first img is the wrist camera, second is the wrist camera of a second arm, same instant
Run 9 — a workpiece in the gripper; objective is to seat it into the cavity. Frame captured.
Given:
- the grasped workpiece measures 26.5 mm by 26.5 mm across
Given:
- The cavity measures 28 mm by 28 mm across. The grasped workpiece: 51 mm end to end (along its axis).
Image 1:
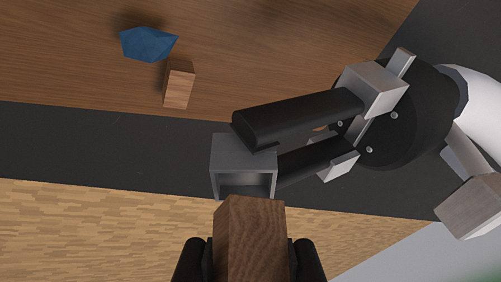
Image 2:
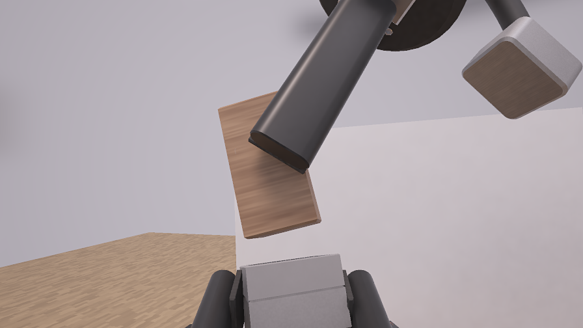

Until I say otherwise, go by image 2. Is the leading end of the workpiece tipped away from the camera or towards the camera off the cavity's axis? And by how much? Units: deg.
away, 2°
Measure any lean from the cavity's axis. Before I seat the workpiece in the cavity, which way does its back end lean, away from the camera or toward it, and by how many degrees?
Toward the camera, by 2 degrees.
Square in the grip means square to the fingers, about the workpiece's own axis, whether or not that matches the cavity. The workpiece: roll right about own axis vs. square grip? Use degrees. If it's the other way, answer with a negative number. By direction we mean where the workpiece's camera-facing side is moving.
-21
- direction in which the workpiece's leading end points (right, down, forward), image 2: [0.24, 0.95, -0.22]
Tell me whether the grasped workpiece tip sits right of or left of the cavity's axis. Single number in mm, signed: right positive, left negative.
2
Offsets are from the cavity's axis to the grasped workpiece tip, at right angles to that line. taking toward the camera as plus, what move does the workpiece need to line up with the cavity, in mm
-1 mm
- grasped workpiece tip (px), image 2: [287, 230]
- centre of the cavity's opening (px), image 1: [243, 187]
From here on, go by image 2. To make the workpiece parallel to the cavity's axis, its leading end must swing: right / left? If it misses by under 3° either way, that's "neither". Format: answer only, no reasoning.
left
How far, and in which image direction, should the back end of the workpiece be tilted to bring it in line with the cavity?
6° to the right
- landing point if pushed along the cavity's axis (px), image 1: [247, 185]
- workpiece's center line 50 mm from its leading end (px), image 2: [258, 112]
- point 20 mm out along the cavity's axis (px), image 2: [278, 208]
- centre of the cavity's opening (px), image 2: [285, 260]
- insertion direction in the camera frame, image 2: [0.13, 0.95, -0.27]
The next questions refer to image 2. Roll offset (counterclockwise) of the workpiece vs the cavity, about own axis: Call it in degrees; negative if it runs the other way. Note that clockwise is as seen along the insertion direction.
-21
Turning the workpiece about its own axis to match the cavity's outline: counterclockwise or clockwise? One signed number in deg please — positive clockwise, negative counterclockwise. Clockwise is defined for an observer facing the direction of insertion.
-21
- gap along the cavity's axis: 11 mm
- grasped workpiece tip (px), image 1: [247, 205]
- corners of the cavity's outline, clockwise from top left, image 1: [214, 173], [272, 173], [269, 200], [218, 200]
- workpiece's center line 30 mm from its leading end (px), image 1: [248, 273]
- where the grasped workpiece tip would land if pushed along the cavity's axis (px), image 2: [290, 259]
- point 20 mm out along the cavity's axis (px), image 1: [243, 225]
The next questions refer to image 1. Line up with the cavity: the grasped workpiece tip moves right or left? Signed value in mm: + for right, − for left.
-2
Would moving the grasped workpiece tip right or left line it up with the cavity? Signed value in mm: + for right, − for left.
-2
